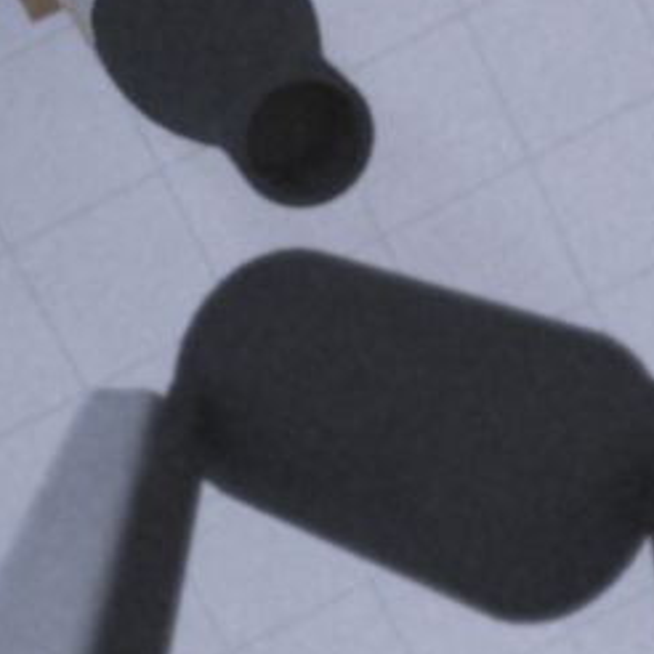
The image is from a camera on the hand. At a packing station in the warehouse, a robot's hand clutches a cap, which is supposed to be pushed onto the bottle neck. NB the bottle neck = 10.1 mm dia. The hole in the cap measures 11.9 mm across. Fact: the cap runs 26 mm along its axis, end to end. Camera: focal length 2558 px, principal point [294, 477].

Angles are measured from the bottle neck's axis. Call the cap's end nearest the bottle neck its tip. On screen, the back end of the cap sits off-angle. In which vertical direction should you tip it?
Down

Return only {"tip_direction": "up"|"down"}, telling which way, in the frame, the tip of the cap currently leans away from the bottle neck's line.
{"tip_direction": "down"}

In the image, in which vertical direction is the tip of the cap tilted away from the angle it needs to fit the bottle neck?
Down

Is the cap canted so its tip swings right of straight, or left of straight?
Left

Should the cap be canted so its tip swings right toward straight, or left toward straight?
Right

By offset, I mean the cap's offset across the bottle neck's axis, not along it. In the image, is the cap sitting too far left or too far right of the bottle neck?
Left

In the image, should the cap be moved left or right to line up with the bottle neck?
Right

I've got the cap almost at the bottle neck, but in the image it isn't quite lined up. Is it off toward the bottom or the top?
bottom

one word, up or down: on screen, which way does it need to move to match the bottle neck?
up
